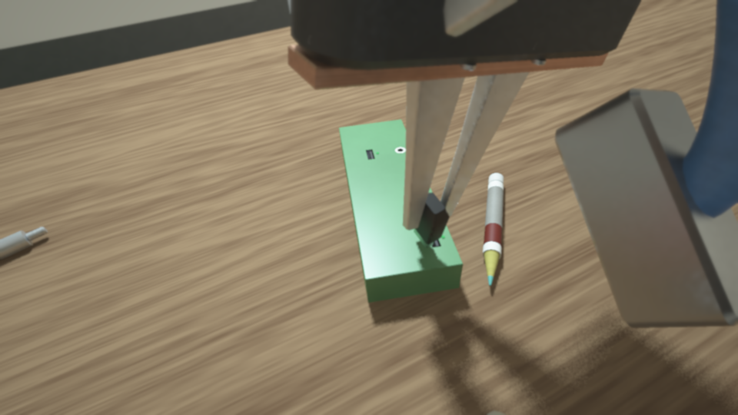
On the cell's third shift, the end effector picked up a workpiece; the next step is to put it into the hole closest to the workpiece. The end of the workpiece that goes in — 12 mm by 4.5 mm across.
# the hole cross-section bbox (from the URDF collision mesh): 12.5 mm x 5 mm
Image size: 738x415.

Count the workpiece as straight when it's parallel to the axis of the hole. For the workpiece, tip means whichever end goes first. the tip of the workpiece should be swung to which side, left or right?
right
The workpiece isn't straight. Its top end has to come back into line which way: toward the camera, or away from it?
away
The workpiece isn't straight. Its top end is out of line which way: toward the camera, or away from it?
toward
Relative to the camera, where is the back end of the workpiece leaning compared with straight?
Toward the camera
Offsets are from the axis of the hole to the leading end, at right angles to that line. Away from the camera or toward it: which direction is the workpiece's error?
Toward the camera.
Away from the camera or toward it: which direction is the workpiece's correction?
Away from the camera.
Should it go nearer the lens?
No
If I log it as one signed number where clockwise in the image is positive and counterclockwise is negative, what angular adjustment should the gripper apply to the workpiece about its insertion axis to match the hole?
22°
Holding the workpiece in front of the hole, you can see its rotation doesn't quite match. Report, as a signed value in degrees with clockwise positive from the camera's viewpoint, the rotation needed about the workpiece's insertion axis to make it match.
+22 degrees
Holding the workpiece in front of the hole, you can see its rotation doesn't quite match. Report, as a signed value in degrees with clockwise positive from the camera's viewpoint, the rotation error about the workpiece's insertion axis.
-22 degrees
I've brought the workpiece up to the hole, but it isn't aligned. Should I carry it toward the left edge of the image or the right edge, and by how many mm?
The right edge, 5.8 mm
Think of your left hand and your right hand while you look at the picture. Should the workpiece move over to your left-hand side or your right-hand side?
It should move over to the right-hand side.
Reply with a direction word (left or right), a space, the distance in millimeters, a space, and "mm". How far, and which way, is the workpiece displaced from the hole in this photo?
left 5.8 mm
